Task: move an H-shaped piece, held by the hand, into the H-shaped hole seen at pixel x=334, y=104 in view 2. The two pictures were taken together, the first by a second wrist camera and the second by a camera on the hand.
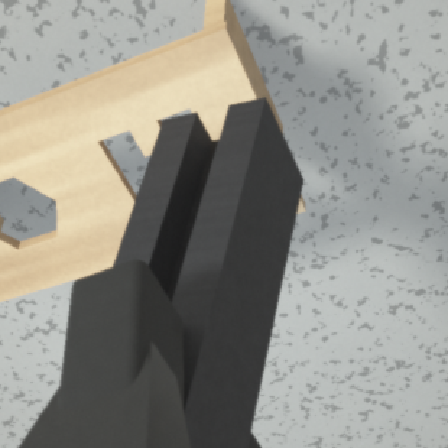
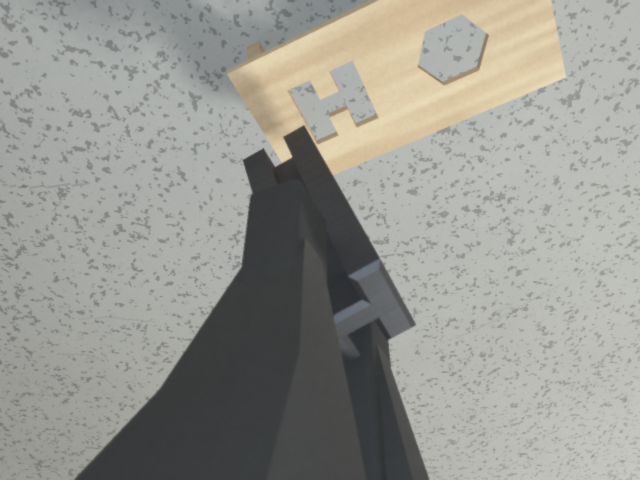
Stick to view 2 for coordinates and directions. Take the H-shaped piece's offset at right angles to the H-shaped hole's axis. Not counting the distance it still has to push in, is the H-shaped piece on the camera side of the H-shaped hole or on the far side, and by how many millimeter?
On the far side, 9 mm.
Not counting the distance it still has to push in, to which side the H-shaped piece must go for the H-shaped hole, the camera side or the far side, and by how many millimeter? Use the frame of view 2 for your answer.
To the camera side, 9 mm.
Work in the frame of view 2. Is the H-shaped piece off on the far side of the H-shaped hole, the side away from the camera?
Yes
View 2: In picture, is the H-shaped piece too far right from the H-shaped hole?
No
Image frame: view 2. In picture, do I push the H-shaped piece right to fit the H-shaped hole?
Yes
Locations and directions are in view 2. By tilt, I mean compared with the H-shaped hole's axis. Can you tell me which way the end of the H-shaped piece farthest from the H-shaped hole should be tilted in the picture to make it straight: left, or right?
Left
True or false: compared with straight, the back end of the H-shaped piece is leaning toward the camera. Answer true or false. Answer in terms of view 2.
true
